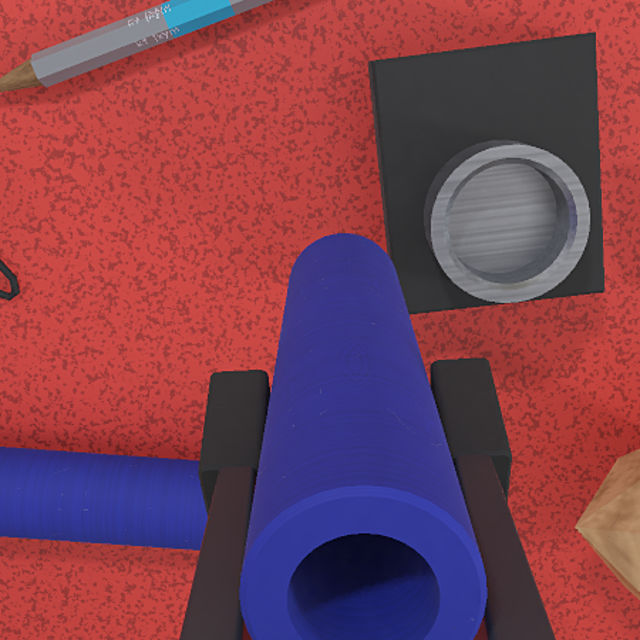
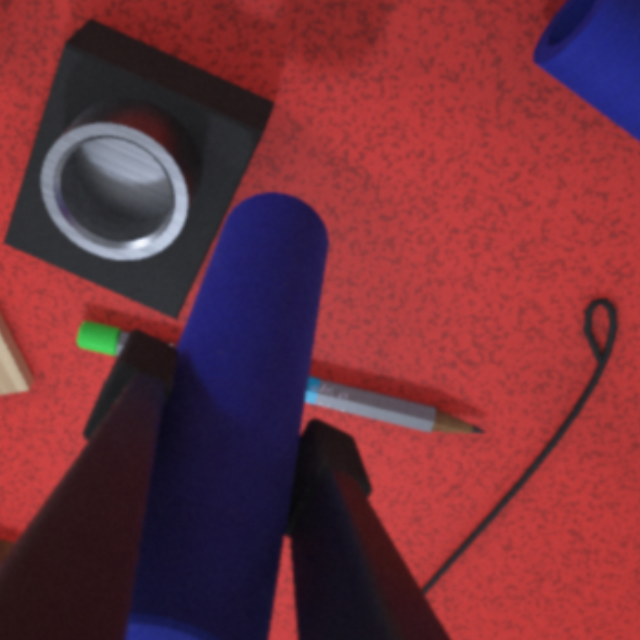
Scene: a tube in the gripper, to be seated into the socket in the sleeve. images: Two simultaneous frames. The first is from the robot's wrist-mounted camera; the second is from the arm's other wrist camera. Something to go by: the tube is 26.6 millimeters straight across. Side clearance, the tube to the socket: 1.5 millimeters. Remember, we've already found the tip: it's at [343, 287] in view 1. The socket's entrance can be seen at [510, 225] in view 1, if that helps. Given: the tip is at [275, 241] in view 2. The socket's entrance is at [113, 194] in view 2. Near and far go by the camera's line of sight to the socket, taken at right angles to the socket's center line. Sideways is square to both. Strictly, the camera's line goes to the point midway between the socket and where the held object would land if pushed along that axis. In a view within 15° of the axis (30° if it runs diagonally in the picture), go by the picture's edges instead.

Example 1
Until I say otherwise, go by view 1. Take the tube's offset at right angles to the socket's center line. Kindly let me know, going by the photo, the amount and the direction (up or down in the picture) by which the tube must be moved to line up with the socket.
Up, 14.4 mm
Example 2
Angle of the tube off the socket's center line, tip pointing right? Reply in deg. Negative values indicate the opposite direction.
0
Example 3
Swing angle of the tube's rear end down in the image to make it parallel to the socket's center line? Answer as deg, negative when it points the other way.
-2
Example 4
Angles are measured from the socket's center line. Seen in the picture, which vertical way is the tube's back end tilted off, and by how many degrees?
Down, 2°
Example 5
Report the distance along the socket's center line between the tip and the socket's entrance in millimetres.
4.5 mm
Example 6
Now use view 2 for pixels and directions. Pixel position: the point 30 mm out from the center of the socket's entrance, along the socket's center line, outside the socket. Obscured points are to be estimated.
[76, 252]
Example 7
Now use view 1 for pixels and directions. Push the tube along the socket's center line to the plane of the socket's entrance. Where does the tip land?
[343, 283]
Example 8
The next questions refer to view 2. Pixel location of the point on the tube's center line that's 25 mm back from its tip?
[261, 291]
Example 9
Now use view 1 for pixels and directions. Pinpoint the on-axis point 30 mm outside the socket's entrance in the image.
[537, 247]
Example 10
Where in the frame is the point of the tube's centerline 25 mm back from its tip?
[345, 317]
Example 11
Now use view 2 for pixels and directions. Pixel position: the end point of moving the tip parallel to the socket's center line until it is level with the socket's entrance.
[277, 232]
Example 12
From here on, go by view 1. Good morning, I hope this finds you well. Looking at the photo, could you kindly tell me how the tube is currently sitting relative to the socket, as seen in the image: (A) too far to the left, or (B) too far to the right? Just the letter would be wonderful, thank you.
A
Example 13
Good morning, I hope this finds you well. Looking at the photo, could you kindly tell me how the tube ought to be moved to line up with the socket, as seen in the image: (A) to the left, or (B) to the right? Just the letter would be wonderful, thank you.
B
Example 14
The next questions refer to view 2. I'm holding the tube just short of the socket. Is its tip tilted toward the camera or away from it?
Away from the camera.
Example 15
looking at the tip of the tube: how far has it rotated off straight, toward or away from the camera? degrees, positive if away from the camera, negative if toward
+2°
